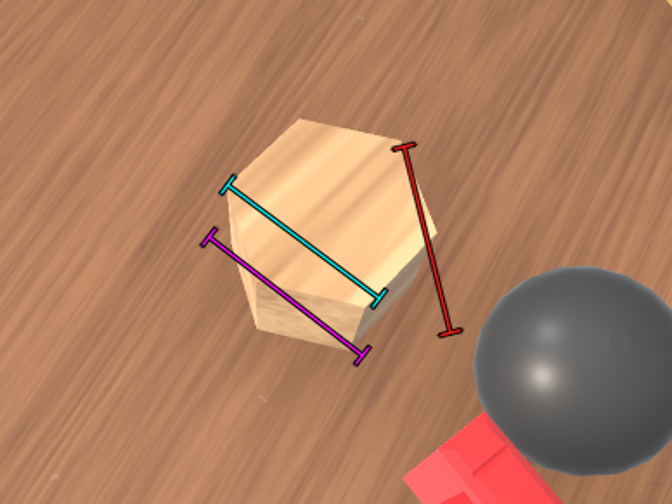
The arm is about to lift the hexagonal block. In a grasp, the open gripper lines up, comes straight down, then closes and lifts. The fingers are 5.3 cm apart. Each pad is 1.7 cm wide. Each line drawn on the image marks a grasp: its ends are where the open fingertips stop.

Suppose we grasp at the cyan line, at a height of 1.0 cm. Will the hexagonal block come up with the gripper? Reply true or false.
false
